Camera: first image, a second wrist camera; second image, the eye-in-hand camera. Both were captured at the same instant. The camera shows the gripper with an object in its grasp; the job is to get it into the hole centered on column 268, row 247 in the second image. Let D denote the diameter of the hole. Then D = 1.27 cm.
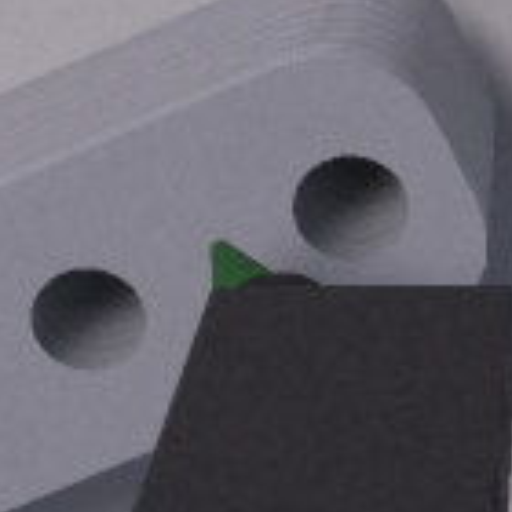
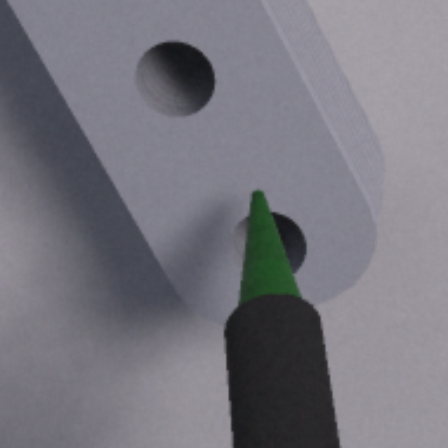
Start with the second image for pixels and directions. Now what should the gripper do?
Tilt the object's rear end 15 degrees to the left and 14 degrees toward the viewer, pivoting on its tip. Move the object 4.1 mm to the right and 12.1 mm away from the viewer. Then push it straight in.
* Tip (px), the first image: [220, 249]
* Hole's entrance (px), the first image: [350, 208]
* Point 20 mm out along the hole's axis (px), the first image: [333, 298]
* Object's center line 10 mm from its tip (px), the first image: [236, 277]
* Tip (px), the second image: [257, 195]
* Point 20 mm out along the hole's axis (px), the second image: [252, 298]
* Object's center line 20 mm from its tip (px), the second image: [267, 279]
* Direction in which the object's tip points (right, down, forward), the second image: [-0.20, -0.56, 0.80]
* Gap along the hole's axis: 9.5 mm
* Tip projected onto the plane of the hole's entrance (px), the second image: [265, 174]
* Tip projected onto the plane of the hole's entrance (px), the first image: [232, 207]

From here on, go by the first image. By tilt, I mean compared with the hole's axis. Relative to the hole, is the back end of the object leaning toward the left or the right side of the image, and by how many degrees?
Toward the right side, 14 degrees

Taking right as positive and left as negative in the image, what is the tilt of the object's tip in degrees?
-14°
